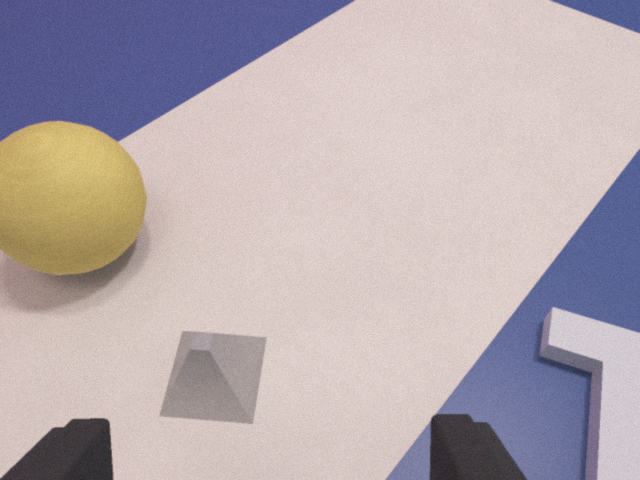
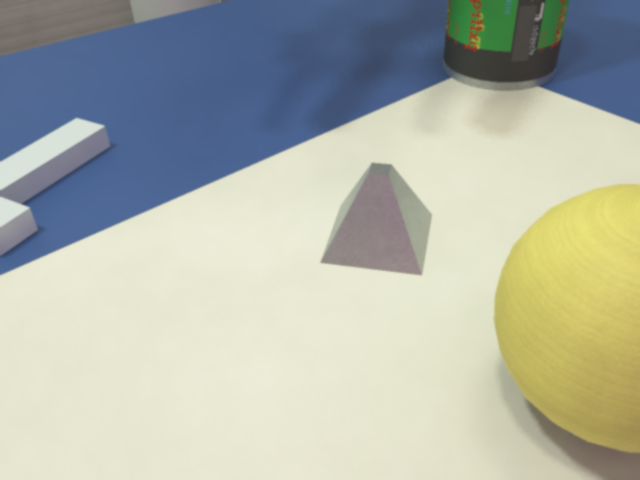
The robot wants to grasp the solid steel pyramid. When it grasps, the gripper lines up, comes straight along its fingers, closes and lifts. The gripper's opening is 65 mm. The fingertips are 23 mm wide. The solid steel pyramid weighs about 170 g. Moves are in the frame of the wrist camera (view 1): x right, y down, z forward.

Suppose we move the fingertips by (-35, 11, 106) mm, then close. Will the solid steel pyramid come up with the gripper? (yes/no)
no

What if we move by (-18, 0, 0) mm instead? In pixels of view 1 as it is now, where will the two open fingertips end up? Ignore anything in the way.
(26, 476) and (341, 473)

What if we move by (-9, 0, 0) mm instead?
(71, 477) and (386, 473)
